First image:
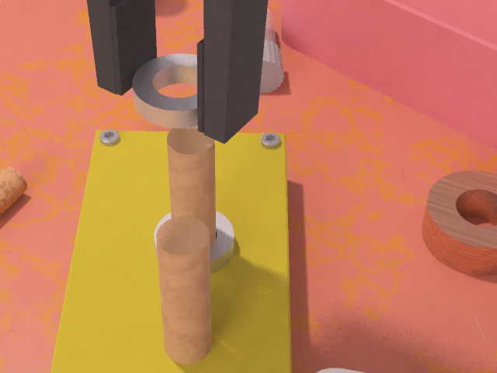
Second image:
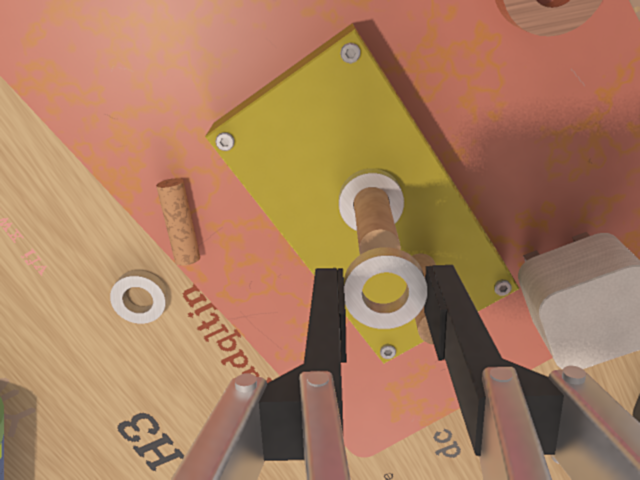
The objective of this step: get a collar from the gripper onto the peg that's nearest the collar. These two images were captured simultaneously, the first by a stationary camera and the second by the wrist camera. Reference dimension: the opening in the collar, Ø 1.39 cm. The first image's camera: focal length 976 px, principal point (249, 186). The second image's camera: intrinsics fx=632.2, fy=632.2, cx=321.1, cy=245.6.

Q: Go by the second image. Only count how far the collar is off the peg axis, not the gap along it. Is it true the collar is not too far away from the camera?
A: No
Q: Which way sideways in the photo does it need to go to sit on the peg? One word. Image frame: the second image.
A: right
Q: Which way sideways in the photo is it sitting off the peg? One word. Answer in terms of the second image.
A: left
